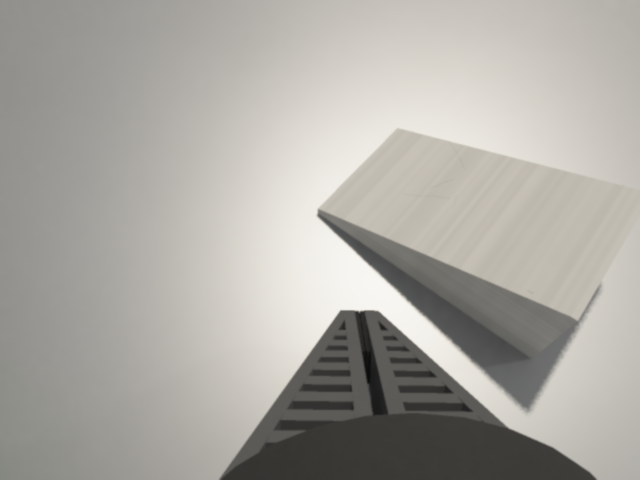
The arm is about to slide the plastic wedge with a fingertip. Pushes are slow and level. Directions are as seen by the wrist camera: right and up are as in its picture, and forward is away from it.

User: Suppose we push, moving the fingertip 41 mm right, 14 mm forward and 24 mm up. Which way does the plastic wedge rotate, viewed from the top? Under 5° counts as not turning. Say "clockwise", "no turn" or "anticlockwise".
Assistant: no turn

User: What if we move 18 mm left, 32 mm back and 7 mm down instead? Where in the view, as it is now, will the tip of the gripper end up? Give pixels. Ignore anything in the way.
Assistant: [295, 377]
